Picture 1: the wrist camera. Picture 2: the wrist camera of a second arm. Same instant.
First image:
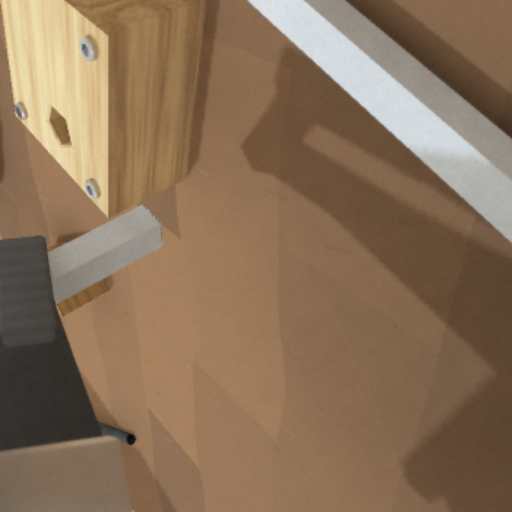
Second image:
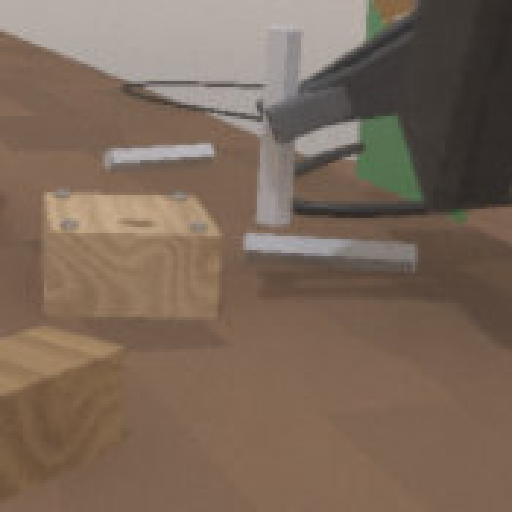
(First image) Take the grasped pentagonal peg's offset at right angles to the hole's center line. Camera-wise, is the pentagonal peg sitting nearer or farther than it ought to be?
nearer
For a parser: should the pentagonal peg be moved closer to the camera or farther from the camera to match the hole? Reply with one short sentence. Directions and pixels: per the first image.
It should be moved farther from the camera.
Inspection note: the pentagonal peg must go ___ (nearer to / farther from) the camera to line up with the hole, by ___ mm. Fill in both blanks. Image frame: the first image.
Farther from, 24.1 mm
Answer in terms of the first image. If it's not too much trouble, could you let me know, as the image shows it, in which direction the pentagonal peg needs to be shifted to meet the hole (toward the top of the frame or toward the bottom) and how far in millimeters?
Toward the top of the frame, 27.8 mm
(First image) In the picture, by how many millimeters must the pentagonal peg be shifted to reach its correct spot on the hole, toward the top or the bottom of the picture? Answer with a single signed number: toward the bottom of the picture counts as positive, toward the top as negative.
-27.8 mm
